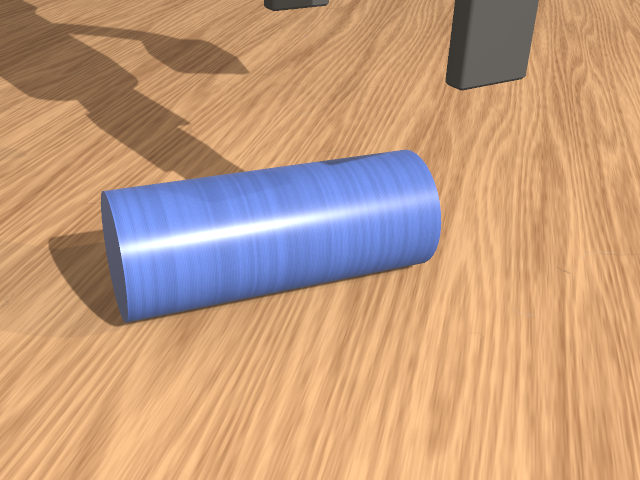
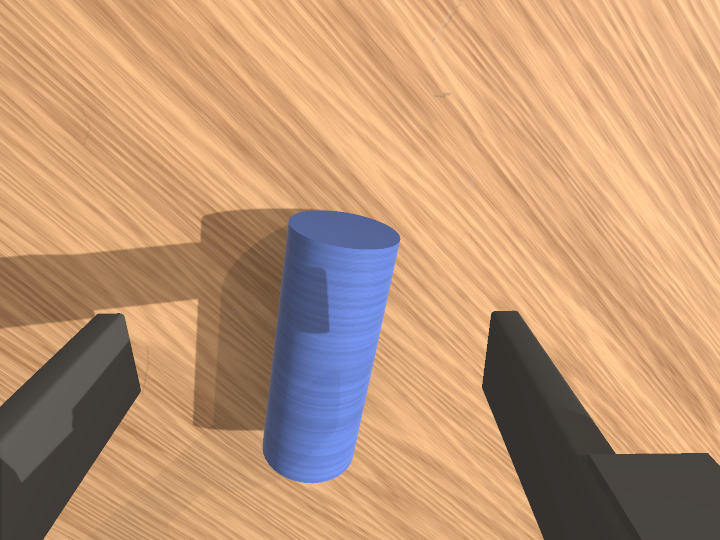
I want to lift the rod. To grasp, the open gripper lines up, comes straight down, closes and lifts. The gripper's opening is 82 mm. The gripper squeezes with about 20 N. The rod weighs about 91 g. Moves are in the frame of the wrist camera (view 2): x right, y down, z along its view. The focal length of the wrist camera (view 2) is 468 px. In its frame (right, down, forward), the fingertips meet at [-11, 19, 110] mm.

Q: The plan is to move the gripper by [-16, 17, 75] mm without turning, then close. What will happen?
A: It's held firmly, and lifts cleanly.
